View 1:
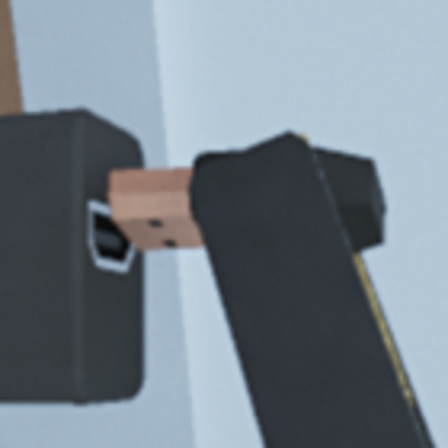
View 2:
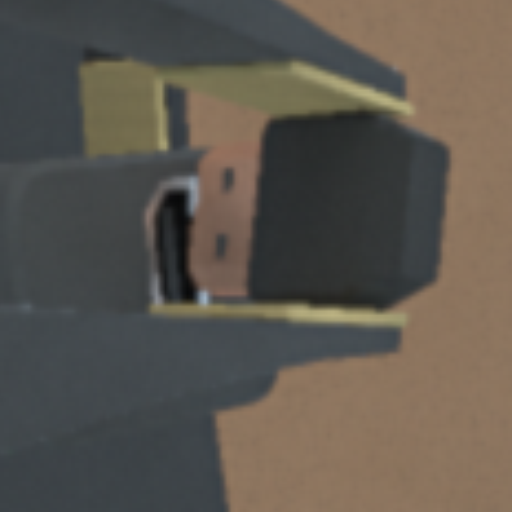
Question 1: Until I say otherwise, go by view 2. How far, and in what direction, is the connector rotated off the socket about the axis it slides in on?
15.6 degrees clockwise
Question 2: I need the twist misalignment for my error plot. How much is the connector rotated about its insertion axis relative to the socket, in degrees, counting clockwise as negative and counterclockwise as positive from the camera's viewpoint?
-15.6°
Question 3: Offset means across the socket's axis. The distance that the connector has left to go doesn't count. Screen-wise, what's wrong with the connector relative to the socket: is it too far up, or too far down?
It's too far up on the screen.
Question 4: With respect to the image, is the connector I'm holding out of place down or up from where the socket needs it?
up
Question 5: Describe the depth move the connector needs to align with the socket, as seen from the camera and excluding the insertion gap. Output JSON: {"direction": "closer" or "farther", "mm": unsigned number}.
{"direction": "closer", "mm": 1.6}
